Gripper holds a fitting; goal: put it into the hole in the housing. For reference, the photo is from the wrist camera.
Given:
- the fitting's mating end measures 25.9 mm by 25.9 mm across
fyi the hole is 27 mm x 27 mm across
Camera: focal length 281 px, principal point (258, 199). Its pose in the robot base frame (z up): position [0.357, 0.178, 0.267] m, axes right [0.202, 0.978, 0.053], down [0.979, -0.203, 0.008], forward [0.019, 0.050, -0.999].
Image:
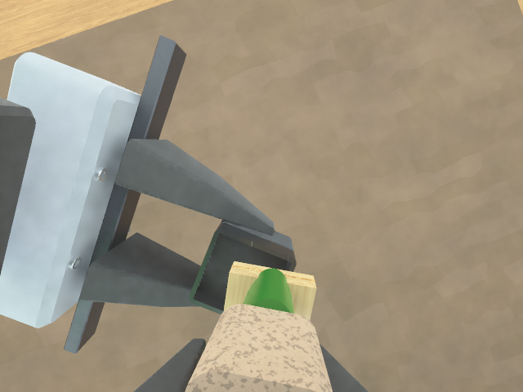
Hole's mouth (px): (241, 281)
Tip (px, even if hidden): (267, 302)
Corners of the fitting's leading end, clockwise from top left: (236, 261), (310, 275), (297, 341), (226, 327)
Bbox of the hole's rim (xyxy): [192, 233, 292, 326]
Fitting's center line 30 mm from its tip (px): (260, 372)
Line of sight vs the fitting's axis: 30°
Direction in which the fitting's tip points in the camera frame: [0.08, -0.17, 0.98]
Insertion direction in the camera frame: [0.04, -0.20, 0.98]
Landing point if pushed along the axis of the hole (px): (267, 293)
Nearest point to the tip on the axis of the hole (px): (239, 289)
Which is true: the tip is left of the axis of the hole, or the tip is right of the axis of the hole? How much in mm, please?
Right, 10 mm
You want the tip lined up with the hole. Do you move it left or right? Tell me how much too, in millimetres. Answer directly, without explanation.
Left, 10 mm
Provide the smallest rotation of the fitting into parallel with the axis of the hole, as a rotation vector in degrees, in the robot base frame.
[-2, 2, 1]
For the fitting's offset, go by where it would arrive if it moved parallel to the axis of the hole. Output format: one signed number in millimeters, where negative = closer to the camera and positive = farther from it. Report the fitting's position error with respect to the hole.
4
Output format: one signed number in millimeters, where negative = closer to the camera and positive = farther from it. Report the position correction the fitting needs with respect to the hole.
-4
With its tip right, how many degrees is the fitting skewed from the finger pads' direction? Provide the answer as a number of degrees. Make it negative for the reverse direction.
4
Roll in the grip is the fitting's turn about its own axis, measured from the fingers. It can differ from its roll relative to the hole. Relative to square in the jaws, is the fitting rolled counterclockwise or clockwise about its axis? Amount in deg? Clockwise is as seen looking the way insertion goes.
Clockwise, 7°
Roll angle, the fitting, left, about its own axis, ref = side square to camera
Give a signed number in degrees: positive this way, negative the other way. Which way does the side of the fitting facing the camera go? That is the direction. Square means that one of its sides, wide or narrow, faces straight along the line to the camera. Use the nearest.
-4
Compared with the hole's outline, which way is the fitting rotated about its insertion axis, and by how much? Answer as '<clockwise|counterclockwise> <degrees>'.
counterclockwise 14
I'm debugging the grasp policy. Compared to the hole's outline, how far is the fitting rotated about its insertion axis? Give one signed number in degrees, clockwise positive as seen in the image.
-14°
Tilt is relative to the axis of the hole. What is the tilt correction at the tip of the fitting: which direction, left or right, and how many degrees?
Left, 3°
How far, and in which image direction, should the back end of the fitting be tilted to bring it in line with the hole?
3° to the right
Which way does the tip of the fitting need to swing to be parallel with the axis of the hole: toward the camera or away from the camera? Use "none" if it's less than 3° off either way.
none
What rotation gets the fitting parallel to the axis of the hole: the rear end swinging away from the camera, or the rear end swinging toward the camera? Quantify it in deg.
Away, 1°
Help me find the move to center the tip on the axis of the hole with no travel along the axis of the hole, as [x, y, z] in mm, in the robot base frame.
[-6.3, -8.1, 0.0]
